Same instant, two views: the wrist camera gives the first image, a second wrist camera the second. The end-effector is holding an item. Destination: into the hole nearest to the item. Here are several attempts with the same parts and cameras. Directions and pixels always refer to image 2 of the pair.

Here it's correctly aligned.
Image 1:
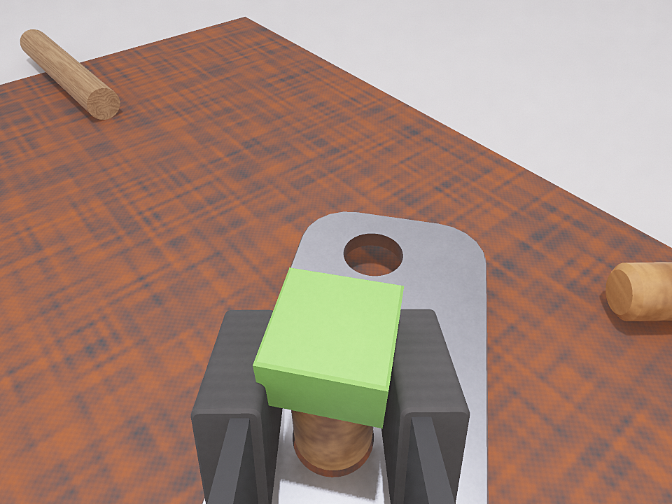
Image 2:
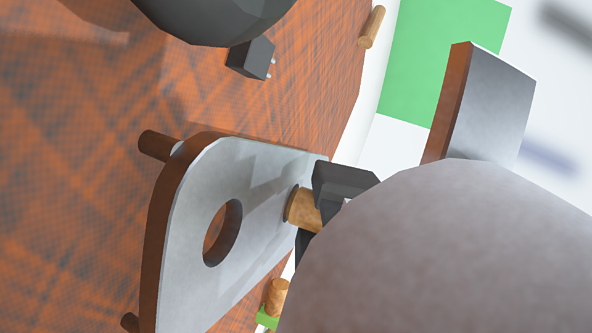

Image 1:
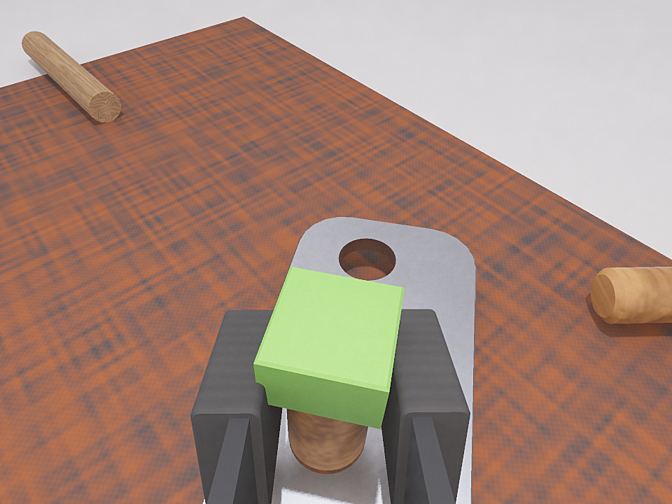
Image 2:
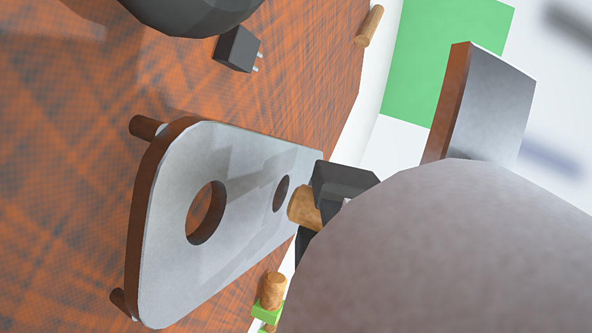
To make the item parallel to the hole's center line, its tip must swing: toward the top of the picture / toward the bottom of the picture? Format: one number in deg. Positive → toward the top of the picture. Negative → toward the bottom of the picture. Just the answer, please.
-2
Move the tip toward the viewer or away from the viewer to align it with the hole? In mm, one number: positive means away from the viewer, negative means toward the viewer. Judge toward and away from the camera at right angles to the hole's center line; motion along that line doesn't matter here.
3
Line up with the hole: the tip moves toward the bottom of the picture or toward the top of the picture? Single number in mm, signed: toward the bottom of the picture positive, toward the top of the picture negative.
-1
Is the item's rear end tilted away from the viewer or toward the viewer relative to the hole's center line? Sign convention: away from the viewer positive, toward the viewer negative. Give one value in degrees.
2
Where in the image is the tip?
[292, 200]
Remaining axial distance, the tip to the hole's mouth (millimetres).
7 mm

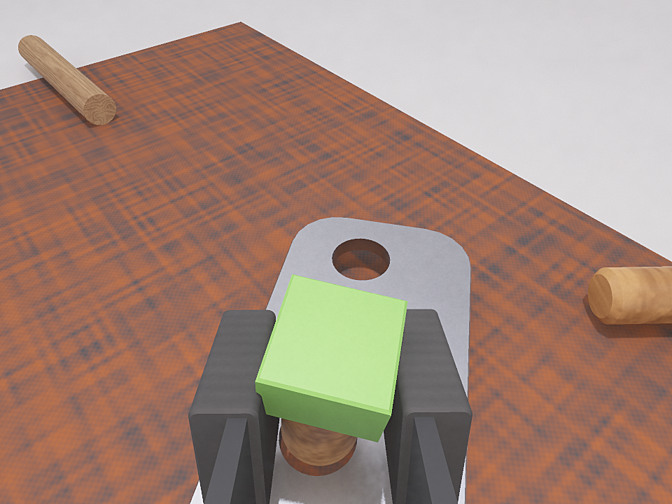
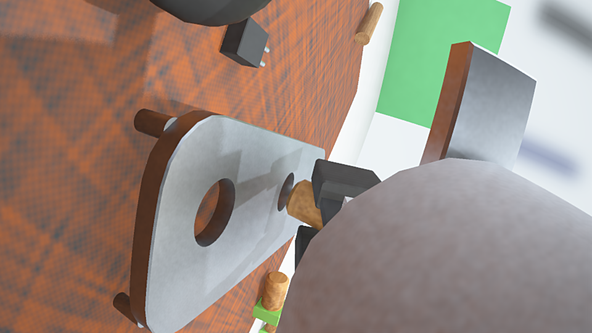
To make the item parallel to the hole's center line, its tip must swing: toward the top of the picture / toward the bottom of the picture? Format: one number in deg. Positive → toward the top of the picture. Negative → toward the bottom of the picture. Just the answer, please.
-7
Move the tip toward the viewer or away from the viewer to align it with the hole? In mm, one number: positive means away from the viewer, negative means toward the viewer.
0
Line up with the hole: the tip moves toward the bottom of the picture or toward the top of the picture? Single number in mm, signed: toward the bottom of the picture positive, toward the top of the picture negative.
0
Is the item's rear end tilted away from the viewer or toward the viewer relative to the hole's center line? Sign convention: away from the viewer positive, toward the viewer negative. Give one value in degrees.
-3
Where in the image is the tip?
[293, 195]
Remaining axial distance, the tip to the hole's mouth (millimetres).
4 mm

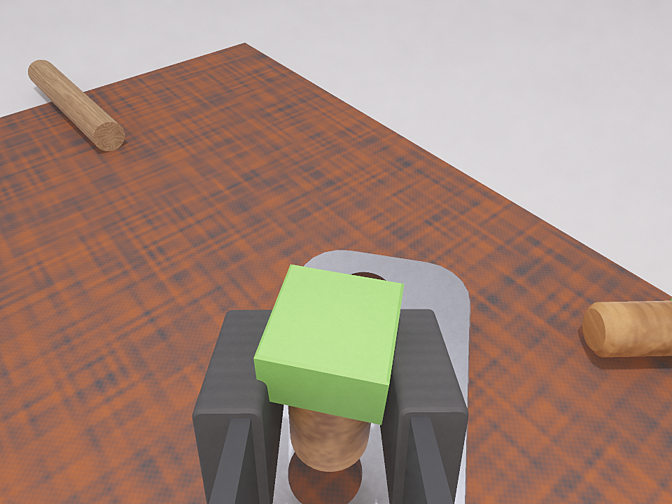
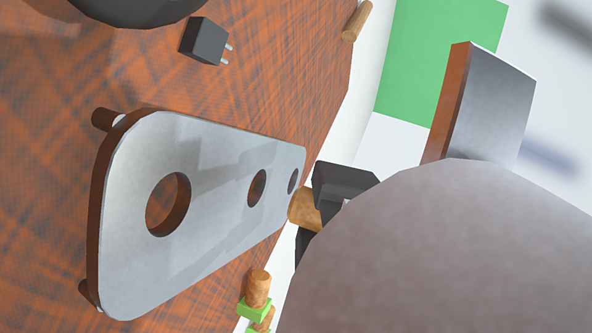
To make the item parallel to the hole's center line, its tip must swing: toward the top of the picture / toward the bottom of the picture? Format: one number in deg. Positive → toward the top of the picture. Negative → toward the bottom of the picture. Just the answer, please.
-1
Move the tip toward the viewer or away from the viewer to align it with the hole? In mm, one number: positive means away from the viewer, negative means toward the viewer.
-2
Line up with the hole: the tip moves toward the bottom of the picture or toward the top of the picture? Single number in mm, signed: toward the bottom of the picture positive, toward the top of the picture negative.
0
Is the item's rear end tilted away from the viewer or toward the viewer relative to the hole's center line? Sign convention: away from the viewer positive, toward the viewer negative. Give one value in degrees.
2
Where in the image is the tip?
[292, 202]
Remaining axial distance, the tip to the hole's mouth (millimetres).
17 mm
